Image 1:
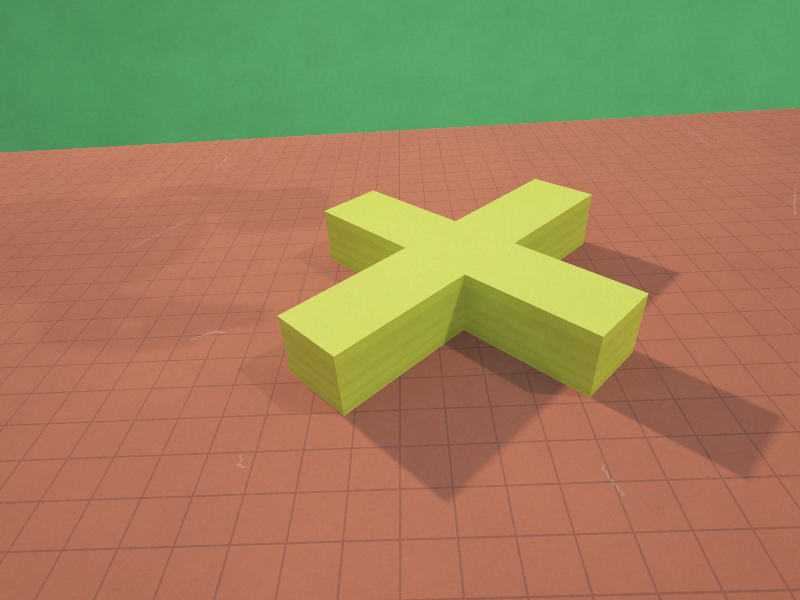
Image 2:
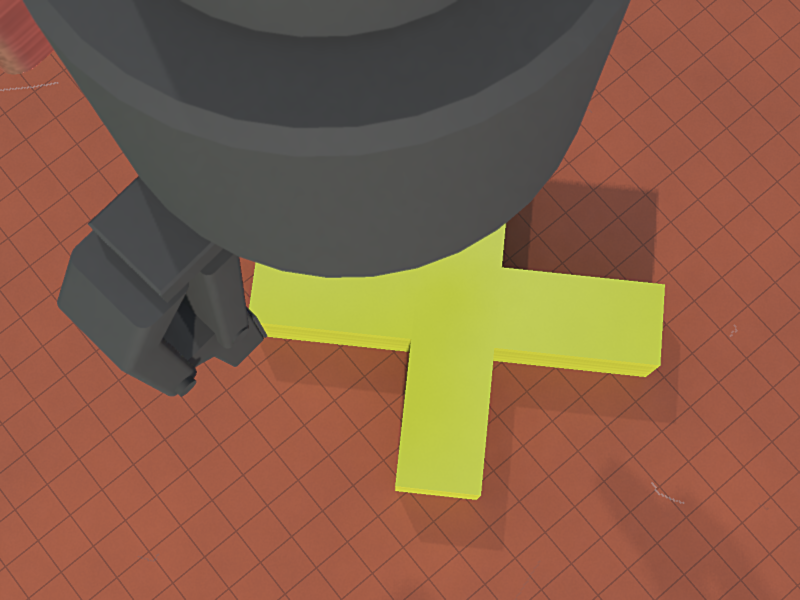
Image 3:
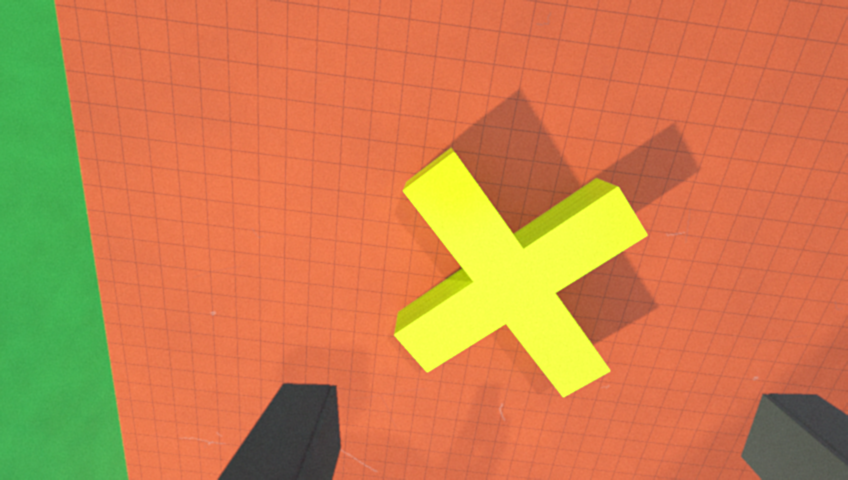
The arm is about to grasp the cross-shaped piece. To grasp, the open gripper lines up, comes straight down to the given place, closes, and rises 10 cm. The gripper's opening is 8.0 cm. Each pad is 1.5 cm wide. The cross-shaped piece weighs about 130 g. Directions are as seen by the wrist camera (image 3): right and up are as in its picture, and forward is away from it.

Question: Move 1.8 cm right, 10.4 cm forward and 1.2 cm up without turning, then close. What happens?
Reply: The fingers miss it, and close on air.
